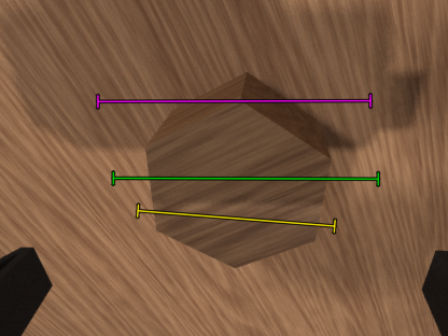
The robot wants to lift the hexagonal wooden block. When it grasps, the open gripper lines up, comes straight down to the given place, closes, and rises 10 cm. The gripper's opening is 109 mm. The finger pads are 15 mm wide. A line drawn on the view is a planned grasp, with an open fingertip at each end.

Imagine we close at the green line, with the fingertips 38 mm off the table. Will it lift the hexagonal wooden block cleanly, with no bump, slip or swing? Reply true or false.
true
